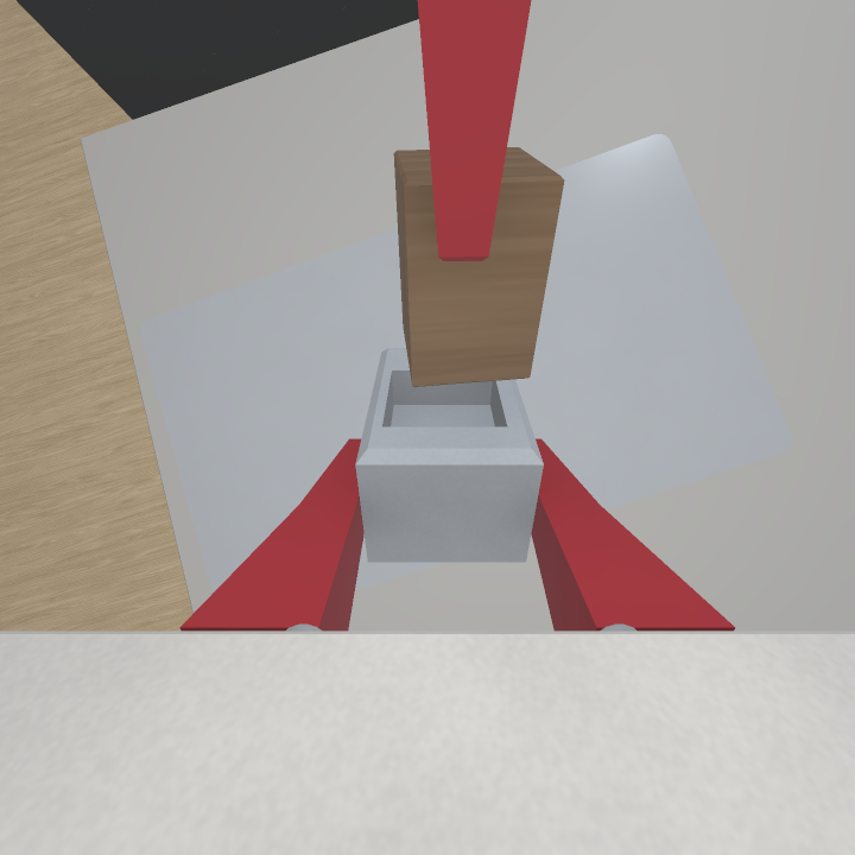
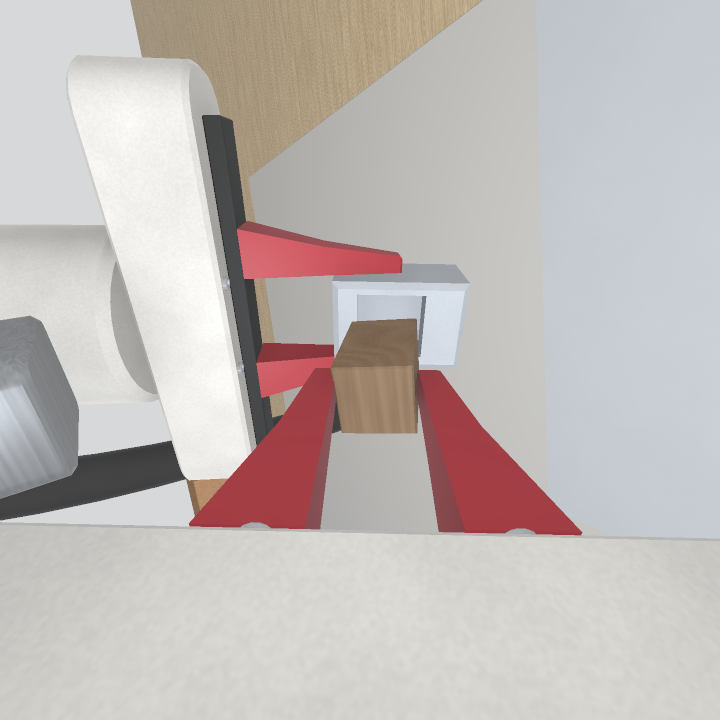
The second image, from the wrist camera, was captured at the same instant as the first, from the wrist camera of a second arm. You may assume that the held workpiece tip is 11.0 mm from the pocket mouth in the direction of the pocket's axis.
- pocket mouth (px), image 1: (443, 395)
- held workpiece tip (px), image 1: (461, 352)
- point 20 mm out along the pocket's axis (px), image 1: (445, 306)
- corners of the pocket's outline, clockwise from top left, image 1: (391, 370), (493, 370), (507, 427), (382, 427)
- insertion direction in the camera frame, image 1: [0.00, 0.83, 0.56]
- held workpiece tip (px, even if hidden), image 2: (386, 348)
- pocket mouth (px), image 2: (390, 327)
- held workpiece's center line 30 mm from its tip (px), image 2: (376, 395)
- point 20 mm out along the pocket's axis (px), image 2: (393, 351)
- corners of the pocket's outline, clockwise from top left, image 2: (357, 294), (426, 295), (420, 356), (357, 355)
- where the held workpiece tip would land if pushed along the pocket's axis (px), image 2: (385, 335)
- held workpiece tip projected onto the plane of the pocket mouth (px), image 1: (459, 399)
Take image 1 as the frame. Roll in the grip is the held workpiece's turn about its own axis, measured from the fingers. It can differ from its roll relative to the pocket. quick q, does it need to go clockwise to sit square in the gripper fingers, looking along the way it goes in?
yes
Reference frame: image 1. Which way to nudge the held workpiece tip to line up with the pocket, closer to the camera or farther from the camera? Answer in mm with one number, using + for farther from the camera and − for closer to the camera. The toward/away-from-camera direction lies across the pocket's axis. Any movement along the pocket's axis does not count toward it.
1
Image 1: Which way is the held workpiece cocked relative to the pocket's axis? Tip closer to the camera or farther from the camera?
farther
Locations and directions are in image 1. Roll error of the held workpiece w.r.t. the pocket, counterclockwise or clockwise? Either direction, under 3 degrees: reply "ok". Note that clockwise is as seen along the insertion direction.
counterclockwise
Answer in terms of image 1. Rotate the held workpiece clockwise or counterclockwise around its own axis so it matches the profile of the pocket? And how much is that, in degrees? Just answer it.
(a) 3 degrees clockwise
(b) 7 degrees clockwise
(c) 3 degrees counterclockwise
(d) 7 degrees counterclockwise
b
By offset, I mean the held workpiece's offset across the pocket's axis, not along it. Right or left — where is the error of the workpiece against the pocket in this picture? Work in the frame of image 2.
Left
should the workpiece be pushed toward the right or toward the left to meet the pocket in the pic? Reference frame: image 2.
toward the right
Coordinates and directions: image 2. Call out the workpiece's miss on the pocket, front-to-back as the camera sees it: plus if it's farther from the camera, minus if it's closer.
+3 mm
